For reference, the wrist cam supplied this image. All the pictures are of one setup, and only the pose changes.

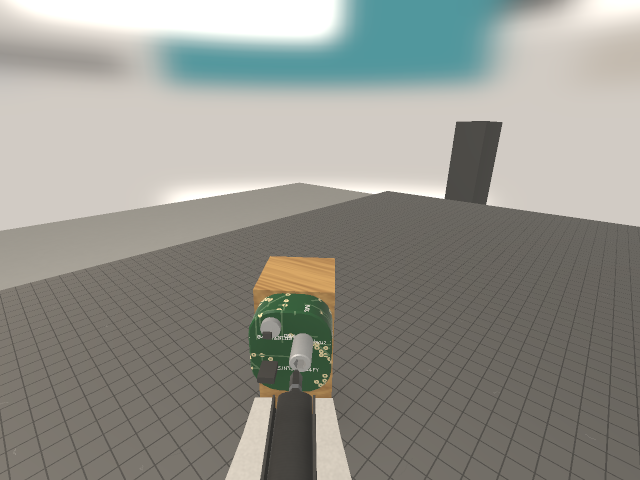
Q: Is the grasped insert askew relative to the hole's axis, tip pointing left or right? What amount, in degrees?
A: Left, 4°
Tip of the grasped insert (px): [296, 371]
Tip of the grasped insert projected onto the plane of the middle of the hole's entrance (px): [297, 365]
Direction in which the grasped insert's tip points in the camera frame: [0.01, -0.34, 0.94]
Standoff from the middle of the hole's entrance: 3 mm

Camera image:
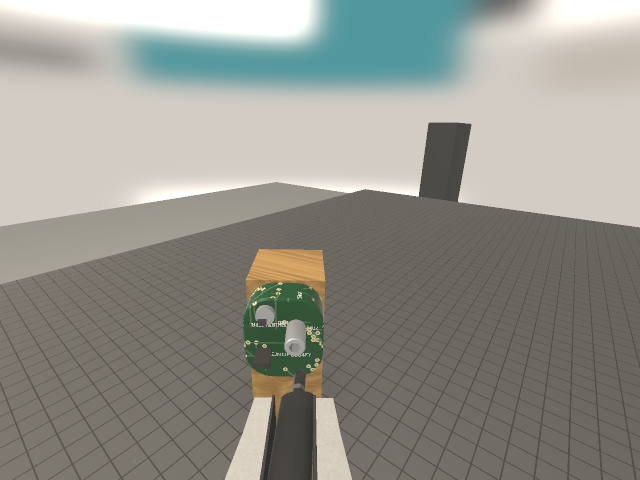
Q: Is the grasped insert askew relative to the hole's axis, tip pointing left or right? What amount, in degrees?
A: Right, 3°
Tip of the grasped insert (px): [300, 370]
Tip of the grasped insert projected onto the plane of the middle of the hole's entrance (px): [301, 352]
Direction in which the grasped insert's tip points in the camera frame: [0.05, -0.38, 0.92]
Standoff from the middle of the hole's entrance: 9 mm

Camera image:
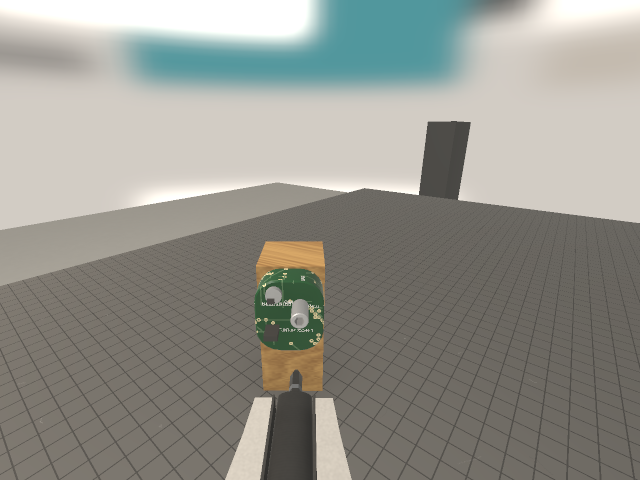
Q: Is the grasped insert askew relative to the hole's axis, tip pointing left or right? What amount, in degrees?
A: 0°
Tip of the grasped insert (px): [296, 371]
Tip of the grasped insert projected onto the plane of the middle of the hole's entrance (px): [299, 321]
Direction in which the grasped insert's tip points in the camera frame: [0.01, -0.34, 0.94]
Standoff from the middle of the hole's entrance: 29 mm

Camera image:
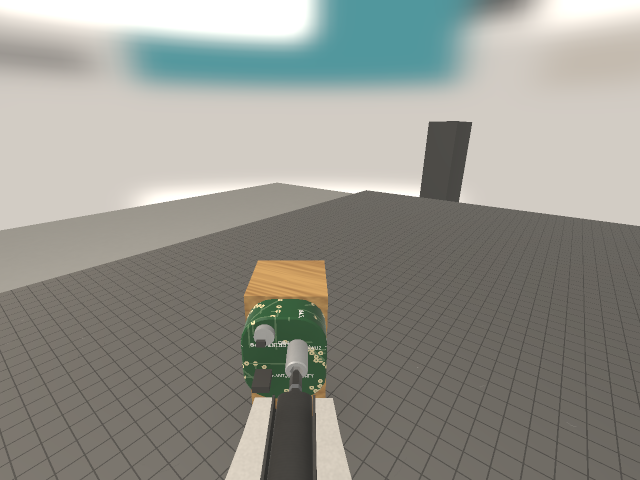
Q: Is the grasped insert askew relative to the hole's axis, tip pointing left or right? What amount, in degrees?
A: 0°
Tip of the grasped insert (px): [296, 371]
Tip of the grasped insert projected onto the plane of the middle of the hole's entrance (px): [296, 371]
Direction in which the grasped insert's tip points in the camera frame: [0.01, -0.35, 0.94]
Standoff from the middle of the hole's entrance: 0 mm
